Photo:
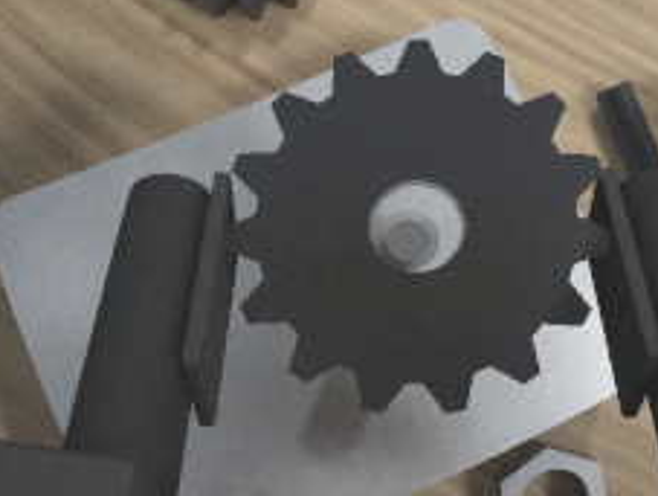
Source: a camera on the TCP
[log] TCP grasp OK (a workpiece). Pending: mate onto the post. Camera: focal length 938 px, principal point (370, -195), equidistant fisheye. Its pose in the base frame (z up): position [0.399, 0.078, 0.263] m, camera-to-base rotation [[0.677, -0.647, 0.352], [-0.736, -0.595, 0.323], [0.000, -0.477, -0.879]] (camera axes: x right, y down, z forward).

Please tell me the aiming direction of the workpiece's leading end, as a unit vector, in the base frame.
[0.04, -0.02, -1.00]
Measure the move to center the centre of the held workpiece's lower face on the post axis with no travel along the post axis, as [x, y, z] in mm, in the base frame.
[-0.3, -0.3, 0.0]
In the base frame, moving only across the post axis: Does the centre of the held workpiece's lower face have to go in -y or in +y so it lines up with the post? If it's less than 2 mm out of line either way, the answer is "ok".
ok
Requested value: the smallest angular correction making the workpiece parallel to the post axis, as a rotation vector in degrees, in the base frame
[1, 2, 0]
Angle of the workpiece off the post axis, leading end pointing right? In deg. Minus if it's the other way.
+3
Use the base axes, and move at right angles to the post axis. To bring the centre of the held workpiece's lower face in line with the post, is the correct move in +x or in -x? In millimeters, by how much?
-x, 0.3 mm
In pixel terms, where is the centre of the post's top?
(408, 240)
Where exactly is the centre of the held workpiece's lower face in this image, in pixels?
(416, 229)
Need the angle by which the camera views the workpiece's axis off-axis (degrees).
2°
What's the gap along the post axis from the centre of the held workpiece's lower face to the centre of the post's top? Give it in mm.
Hard to tell from nearly end-on: about 24 to 38 mm. A side view would help.
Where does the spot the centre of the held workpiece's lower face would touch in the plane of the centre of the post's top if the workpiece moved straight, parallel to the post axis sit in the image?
(407, 237)
